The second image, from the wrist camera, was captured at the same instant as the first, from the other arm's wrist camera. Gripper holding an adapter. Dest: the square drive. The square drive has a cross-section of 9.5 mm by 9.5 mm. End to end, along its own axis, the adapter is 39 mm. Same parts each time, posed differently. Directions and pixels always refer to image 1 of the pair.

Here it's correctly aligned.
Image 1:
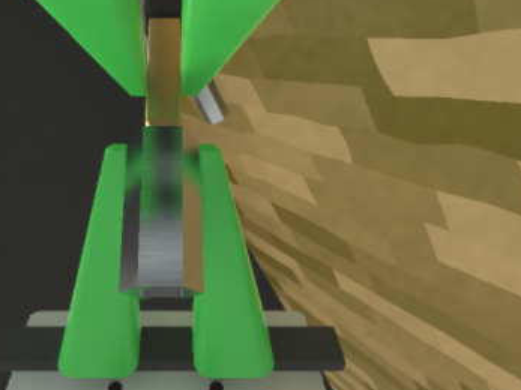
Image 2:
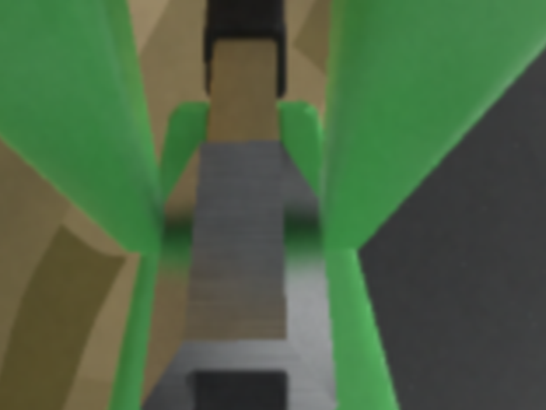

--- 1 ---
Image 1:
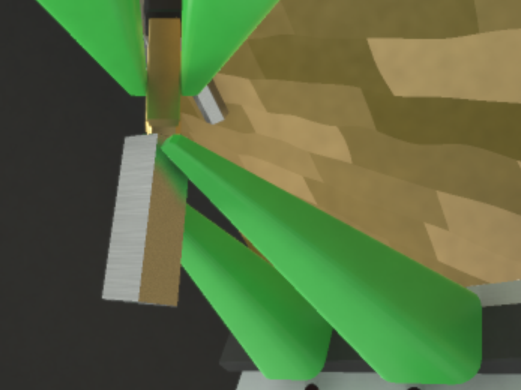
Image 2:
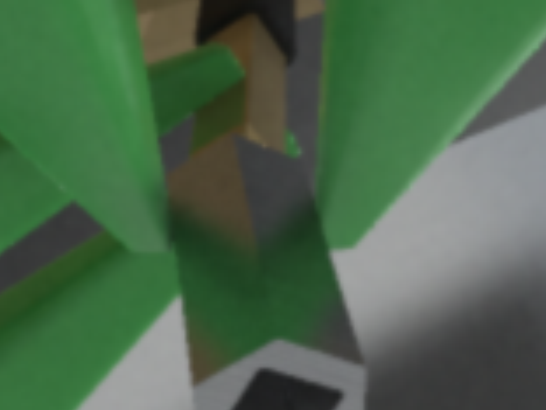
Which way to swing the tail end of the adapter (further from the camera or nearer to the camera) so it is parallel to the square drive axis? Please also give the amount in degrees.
Nearer, 7°

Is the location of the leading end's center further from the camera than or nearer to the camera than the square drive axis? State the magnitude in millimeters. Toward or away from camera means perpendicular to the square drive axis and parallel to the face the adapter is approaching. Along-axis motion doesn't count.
Nearer, 1 mm
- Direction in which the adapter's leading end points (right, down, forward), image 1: [0.09, -0.93, 0.36]

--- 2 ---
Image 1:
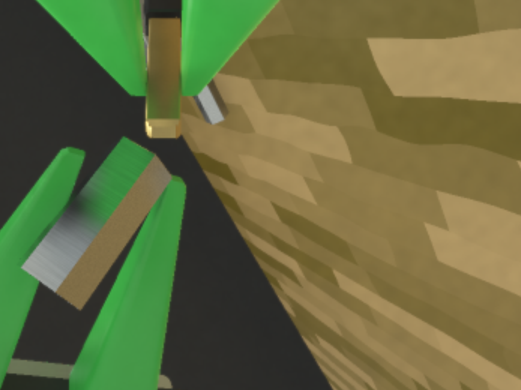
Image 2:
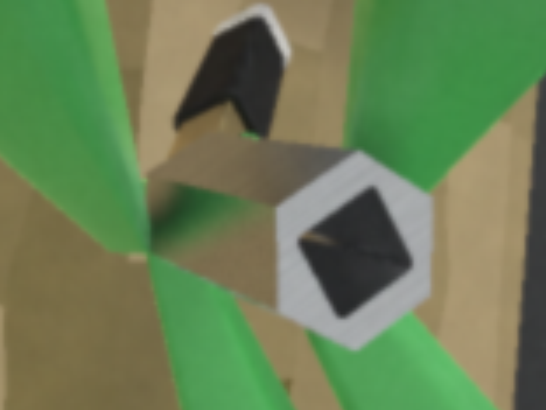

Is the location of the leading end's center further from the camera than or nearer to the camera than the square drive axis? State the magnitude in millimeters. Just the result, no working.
Further, 3 mm
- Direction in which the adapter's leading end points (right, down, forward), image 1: [0.54, -0.74, 0.40]

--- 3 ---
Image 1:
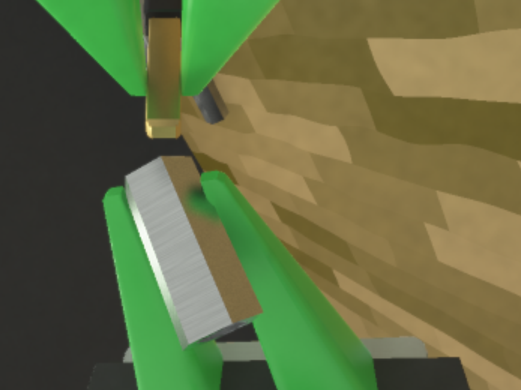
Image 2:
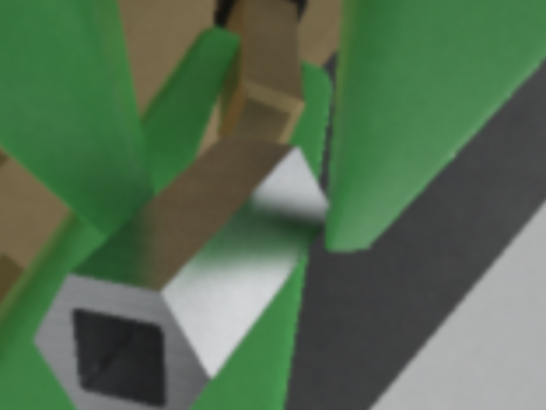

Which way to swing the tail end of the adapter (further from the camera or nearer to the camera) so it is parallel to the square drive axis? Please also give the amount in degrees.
Further, 3°

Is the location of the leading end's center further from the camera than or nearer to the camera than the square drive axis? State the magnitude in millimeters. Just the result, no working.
Nearer, 3 mm
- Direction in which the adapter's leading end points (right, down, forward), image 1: [-0.37, -0.81, 0.46]

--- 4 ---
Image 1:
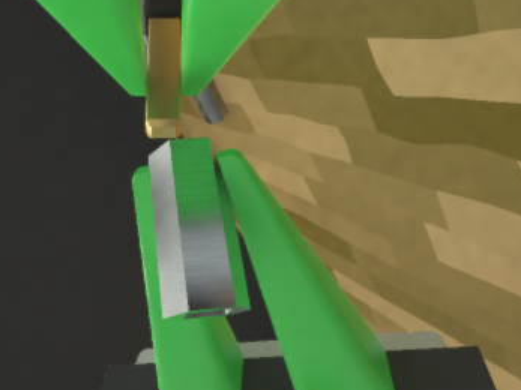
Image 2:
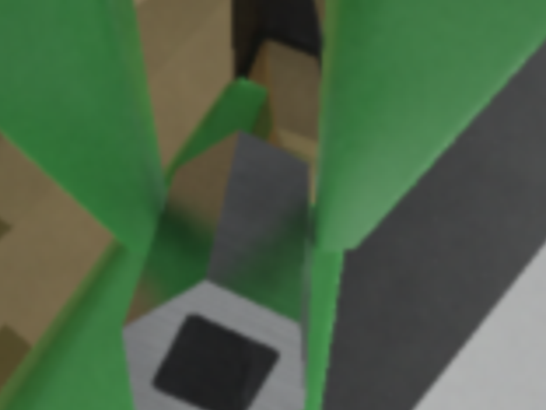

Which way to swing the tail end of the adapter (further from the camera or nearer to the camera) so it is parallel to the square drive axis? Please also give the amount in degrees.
0°

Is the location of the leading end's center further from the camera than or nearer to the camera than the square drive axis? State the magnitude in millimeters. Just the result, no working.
Nearer, 3 mm
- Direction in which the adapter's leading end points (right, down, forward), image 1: [-0.11, -0.88, 0.46]
